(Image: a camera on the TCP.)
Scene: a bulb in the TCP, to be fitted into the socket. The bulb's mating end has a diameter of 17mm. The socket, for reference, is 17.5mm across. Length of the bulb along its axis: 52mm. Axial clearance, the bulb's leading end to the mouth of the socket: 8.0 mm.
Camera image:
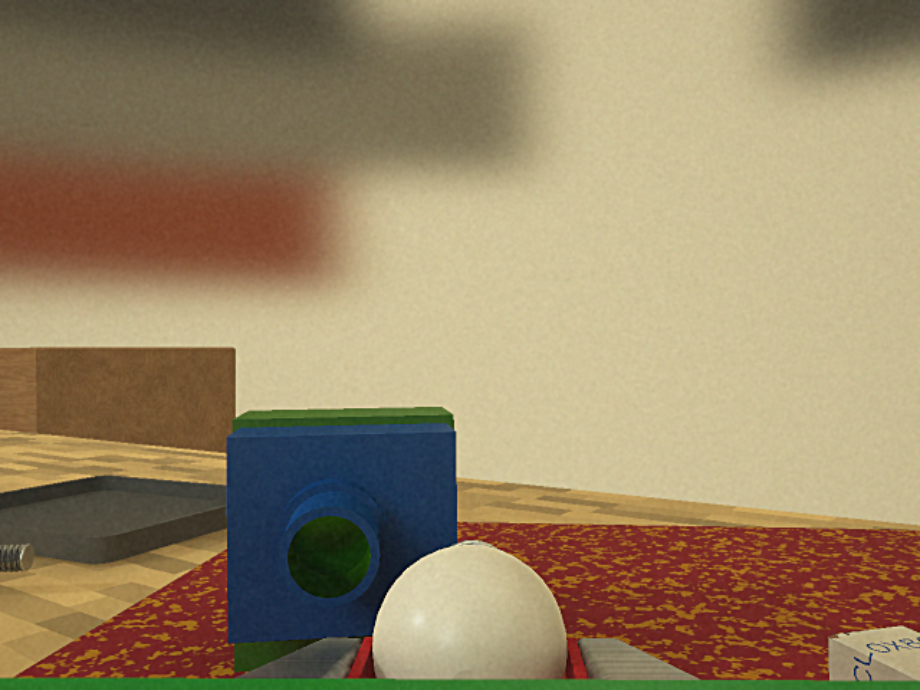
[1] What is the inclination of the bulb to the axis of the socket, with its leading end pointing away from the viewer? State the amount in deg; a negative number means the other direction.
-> 2
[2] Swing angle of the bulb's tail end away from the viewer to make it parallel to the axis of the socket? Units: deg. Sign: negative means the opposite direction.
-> 2
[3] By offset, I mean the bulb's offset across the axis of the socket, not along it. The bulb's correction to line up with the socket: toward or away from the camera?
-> Toward
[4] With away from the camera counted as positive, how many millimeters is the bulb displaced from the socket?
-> 9.1 mm
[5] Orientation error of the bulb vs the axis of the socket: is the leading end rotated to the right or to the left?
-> right
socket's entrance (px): [329, 556]
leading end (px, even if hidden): [473, 579]
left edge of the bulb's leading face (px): [437, 586]
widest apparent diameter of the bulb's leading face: 75 px
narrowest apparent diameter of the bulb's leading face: 73 px
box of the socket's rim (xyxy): [287, 516, 370, 597]
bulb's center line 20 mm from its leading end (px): [471, 611]
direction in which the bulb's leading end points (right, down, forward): [0.03, 0.01, 1.00]
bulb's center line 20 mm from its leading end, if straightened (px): [489, 611]
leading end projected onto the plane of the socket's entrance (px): [468, 568]
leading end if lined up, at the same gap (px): [327, 567]
